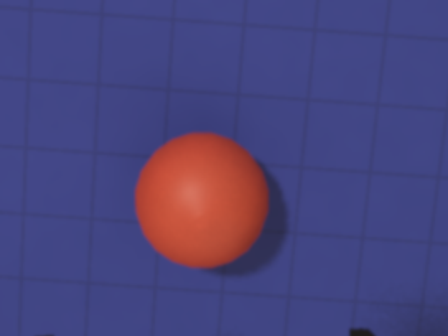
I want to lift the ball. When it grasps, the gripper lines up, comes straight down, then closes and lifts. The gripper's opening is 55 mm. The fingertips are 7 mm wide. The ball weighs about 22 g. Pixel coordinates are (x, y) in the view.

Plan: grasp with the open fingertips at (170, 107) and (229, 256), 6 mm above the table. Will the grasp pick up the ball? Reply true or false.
true
